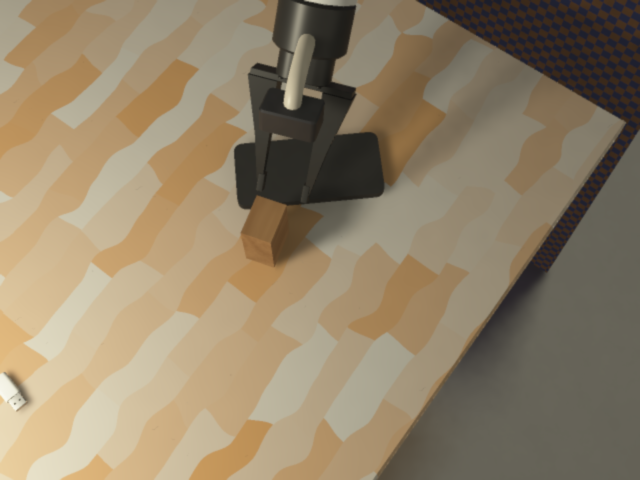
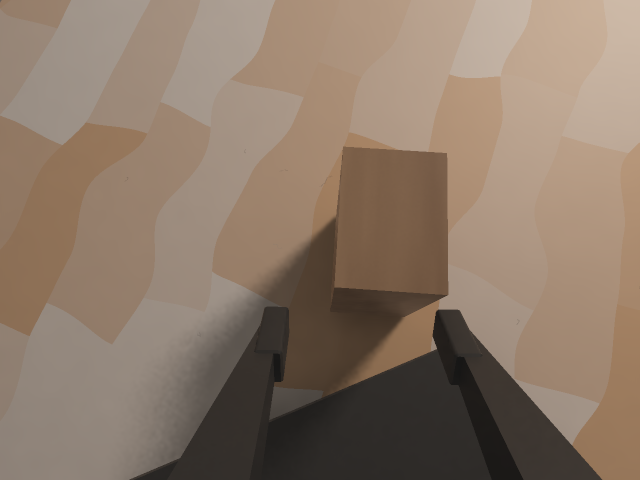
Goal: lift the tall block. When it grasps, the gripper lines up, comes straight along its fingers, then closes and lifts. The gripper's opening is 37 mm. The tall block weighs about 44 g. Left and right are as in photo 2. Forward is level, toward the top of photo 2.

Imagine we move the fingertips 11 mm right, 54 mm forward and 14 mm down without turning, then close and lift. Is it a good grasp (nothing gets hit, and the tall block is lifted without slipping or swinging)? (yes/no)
yes

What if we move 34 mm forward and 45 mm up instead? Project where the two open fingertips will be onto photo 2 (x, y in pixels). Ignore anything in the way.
(274, 105) and (484, 107)
